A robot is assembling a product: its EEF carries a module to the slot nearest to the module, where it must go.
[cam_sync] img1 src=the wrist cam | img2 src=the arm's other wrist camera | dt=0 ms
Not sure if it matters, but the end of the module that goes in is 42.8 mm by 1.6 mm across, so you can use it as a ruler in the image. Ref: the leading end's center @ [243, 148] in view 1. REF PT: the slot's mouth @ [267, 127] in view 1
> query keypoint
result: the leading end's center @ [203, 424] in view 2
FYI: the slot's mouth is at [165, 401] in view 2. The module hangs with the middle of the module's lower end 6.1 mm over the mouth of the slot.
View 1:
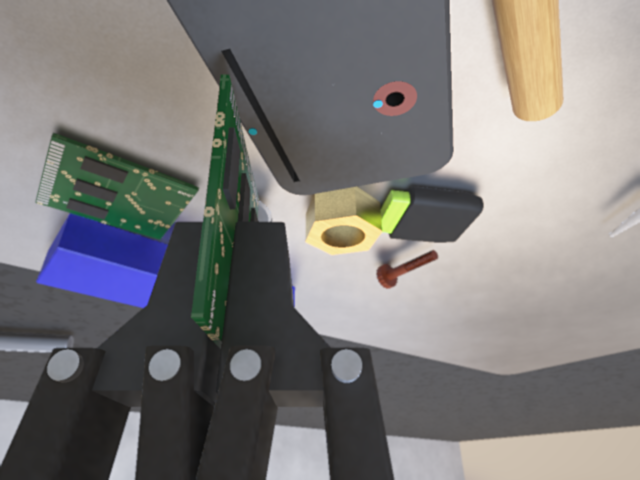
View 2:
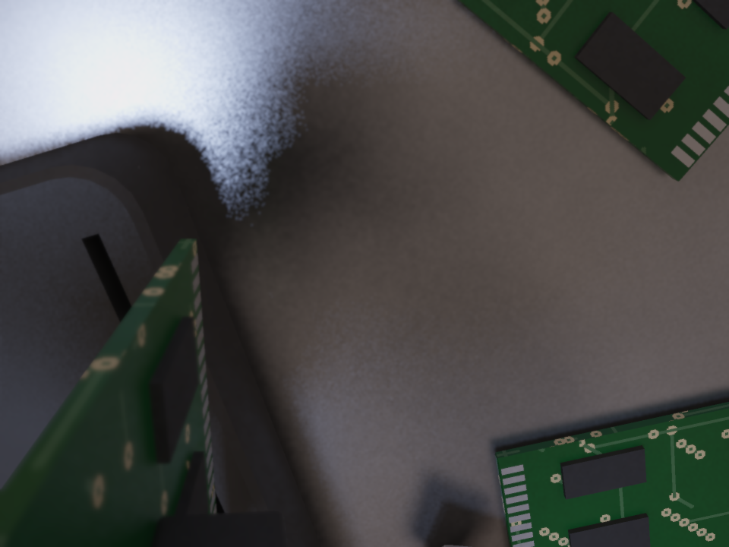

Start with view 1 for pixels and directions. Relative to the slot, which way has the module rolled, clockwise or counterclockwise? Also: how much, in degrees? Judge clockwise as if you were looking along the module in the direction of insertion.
Clockwise, 16°
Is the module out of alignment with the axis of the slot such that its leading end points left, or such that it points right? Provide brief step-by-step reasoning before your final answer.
Leading end at [243, 148]
10 mm back along its center line: [240, 183]
If it were straight, that would be at [239, 182]
The difference has a component of 1.4 px right
At about 4.63 px/mm, that's 1.4 / 4.63 = 0.3 mm
Its back end leans asin(0.3 / 10) = 2° that way, so its leading end points left
Final answer: Left
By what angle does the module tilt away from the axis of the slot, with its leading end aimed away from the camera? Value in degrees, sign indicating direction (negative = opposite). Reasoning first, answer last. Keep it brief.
Leading end at [243, 148]
10 mm back along its center line: [240, 183]
If it were straight, that would be at [239, 182]
The difference has a component of 1.5 px away from the camera
At about 2.77 px/mm, that's 1.5 / 2.77 = 0.5 mm
Its back end leans asin(0.5 / 10) = 3° that way, so its leading end points towards the camera
Final answer: -3
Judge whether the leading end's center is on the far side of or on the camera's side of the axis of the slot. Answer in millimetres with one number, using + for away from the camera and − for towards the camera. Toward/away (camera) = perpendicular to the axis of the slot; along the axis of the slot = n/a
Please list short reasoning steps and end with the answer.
View 1: leading end at [243, 148], slot at [267, 127]
View 2: leading end at [203, 424], slot at [165, 401]
Let g be the gap along the axis, d the offset away from view 1's camera, and s the offset to the right in view 1
s ≈ -5.1 mm
In view 1 it looks 5.2 mm out along the axis: 0.71 g + 0.7 d + 0.02 s = 5.2
In view 2 it looks 1.3 mm out along the axis: 0.54 g - 0.83 d + 0.15 s = 1.3
Solving: g = 6.0 mm, d = 1.4 mm
Final answer: 1.4
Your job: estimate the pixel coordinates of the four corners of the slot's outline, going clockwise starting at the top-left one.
[220, 50], [230, 48], [300, 181], [293, 182]
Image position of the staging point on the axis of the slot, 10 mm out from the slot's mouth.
[264, 159]
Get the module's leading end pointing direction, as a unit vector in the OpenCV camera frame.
[-0.02, -0.89, 0.45]
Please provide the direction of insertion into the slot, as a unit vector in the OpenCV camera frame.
[0.00, -0.86, 0.51]
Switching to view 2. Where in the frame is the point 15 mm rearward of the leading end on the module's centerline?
[177, 507]
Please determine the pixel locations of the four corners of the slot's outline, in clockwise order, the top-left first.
[81, 238], [98, 233], [234, 534], [220, 538]
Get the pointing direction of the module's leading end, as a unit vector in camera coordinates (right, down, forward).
[-0.05, -0.32, 0.95]
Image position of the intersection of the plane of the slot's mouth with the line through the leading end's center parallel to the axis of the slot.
[209, 396]
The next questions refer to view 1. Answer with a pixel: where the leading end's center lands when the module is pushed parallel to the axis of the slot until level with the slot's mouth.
[245, 128]
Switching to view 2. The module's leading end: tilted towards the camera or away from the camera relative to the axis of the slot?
Away
